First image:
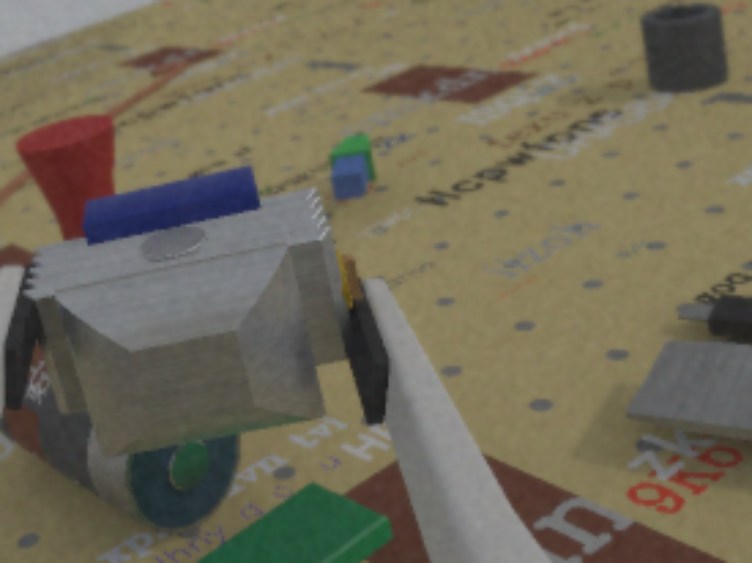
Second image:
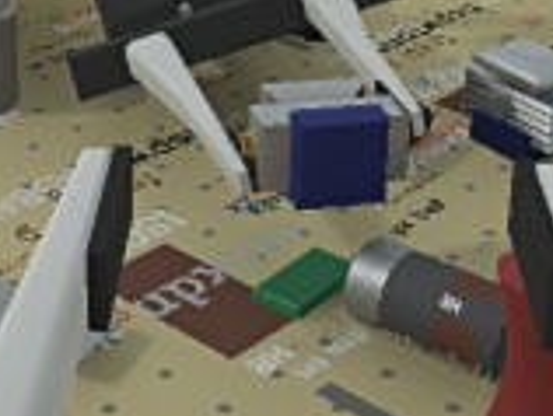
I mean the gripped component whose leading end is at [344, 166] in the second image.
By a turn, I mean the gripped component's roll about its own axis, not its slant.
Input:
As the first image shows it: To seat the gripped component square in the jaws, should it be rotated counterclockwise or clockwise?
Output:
Clockwise
